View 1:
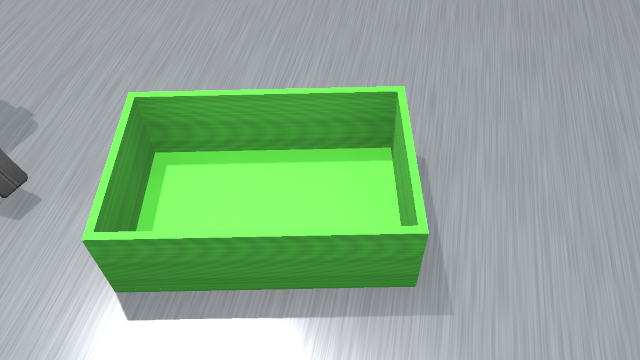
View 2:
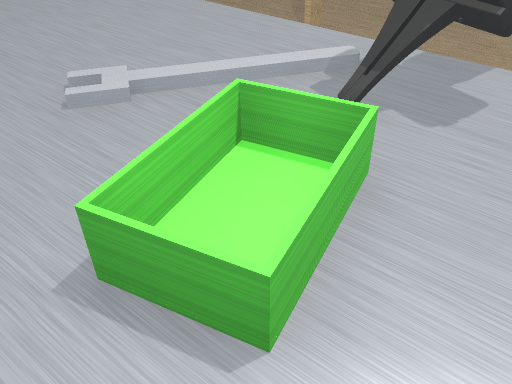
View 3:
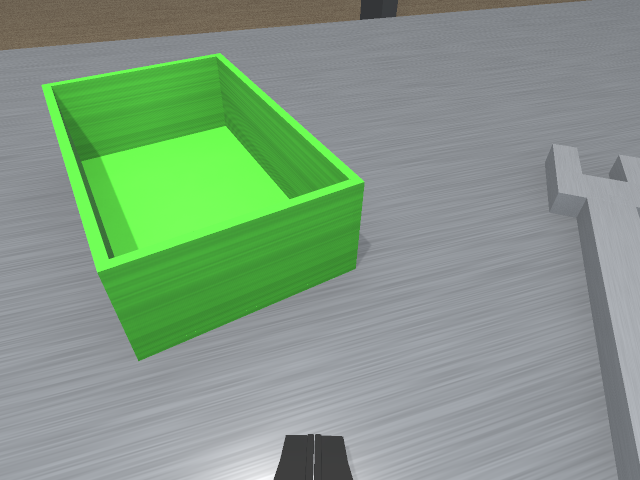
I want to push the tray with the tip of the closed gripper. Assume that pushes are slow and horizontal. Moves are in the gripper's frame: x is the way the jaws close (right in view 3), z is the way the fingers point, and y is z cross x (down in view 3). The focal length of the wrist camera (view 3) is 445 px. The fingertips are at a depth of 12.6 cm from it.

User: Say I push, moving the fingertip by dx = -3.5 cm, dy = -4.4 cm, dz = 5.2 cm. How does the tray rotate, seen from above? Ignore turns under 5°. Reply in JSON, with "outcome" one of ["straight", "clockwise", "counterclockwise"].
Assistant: {"outcome": "straight"}

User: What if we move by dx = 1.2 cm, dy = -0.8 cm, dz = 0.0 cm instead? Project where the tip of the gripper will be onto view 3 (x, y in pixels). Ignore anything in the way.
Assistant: (357, 416)
